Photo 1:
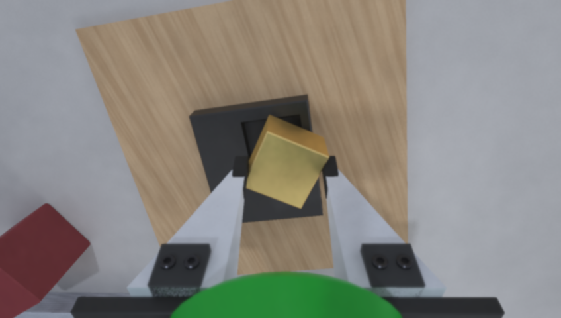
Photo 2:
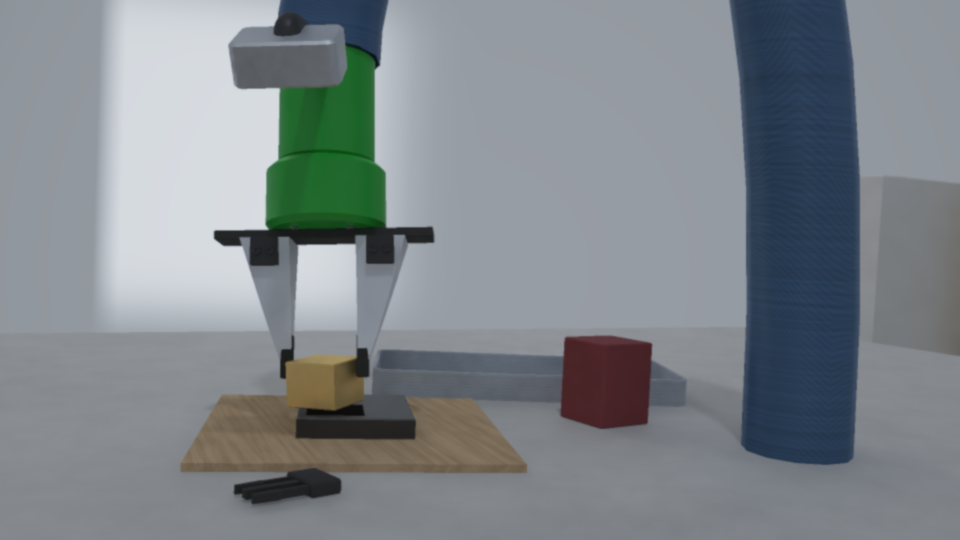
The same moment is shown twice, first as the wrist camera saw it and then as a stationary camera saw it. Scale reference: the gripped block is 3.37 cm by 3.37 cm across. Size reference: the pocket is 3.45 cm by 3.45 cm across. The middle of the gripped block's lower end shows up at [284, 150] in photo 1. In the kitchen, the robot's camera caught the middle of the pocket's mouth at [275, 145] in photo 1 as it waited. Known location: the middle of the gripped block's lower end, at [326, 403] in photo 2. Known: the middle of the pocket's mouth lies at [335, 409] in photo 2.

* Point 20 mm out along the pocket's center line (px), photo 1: [271, 160]
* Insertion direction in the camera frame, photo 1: [0.08, -0.43, 0.90]
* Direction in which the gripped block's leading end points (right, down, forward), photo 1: [0.01, -0.42, 0.91]
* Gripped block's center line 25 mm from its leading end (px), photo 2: [325, 363]
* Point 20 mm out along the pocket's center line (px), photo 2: [336, 377]
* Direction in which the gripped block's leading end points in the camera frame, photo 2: [0.02, 1.00, 0.05]
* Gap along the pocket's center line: 3.0 mm
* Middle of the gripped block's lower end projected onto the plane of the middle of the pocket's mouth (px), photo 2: [325, 408]
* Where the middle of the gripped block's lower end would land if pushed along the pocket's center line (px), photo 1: [285, 148]

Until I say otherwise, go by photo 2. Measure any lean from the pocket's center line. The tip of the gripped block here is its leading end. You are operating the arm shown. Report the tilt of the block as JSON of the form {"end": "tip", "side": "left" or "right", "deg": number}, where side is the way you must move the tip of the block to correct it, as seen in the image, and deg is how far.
{"end": "tip", "side": "left", "deg": 4}

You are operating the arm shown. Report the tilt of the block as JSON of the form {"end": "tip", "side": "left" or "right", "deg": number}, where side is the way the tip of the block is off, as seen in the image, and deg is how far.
{"end": "tip", "side": "right", "deg": 4}

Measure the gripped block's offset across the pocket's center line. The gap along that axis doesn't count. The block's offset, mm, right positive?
-5.7 mm

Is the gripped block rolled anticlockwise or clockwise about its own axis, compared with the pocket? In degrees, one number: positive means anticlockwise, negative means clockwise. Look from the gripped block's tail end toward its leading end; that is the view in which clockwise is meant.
-33

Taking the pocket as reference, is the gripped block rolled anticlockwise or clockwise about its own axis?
Clockwise

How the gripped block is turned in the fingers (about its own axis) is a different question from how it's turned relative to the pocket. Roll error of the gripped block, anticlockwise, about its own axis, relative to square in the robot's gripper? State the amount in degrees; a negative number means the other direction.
-24

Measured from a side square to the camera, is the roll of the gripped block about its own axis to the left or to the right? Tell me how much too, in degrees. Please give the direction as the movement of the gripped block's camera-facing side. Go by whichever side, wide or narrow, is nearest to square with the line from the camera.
Left, 33°

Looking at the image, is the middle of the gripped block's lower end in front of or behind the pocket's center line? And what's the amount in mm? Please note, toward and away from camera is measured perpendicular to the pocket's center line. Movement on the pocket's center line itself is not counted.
Behind, 2.6 mm
